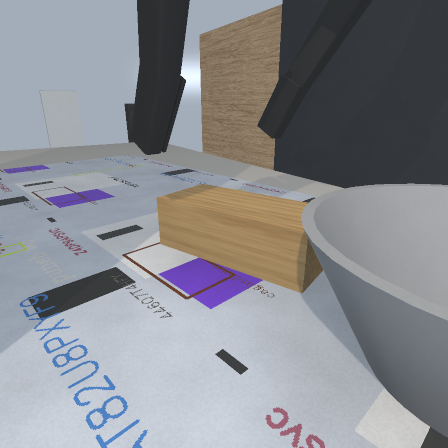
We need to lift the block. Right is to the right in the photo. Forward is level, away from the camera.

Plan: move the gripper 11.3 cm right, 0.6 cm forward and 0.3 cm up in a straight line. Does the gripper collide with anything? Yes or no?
No
